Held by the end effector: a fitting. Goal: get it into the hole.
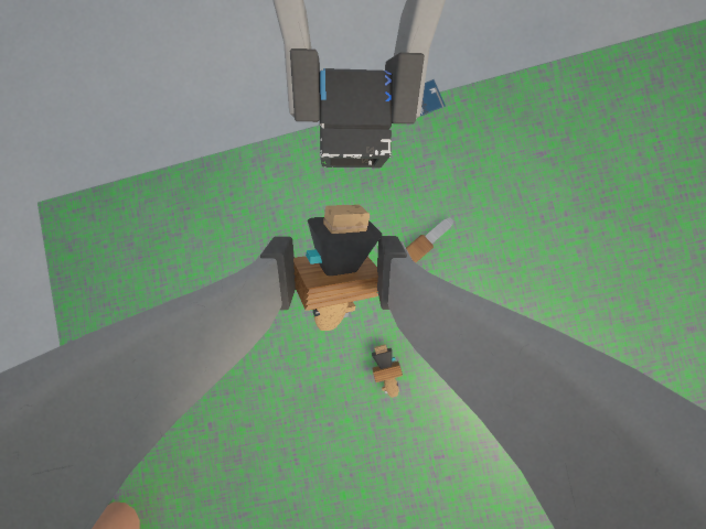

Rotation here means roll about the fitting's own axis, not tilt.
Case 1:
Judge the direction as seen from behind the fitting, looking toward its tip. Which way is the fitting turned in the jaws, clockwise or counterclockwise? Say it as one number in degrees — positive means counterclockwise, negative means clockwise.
-25

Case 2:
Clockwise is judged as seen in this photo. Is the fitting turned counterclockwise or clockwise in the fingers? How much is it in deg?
counterclockwise, 25°

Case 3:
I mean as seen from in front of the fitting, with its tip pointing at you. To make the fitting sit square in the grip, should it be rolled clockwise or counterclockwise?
clockwise
